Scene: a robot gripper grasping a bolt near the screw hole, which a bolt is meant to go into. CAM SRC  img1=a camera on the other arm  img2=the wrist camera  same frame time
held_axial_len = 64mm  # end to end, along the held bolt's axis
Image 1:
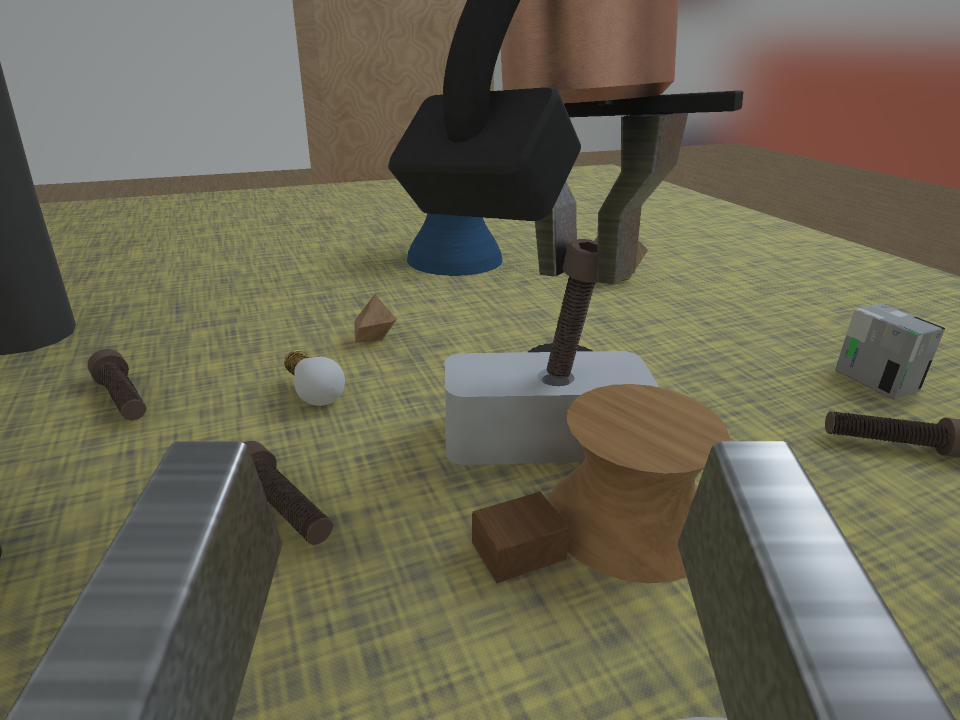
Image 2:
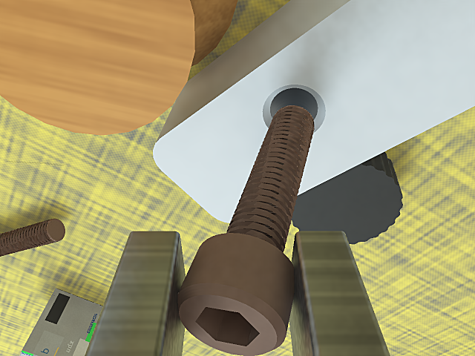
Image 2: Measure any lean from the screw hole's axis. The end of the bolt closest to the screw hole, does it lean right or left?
It leans right.
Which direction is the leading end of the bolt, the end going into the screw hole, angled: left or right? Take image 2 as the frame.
right
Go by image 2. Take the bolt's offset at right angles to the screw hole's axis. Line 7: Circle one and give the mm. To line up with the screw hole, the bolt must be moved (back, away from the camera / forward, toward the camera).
Forward, toward the camera, 2 mm
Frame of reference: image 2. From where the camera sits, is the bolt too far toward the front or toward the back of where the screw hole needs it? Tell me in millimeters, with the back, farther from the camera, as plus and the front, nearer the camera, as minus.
+2 mm
